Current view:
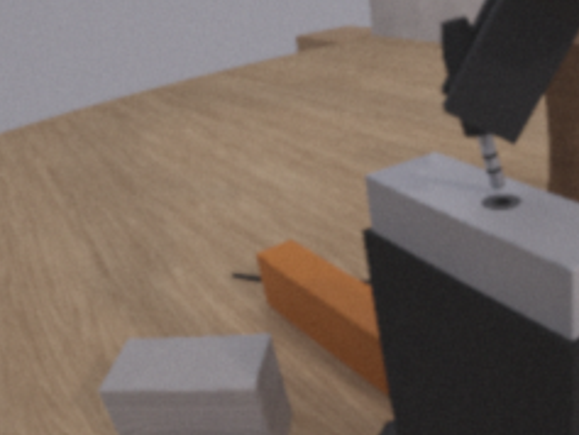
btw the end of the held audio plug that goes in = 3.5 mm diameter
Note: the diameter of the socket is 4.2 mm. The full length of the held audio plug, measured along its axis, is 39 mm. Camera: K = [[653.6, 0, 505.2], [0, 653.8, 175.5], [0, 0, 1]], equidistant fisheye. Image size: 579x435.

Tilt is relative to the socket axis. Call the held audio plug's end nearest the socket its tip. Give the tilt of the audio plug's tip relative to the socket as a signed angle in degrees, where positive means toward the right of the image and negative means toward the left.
+11°
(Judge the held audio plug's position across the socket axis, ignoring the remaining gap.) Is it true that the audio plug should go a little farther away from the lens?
No
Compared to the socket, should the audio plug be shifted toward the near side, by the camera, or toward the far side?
Toward the near side, 5 mm.
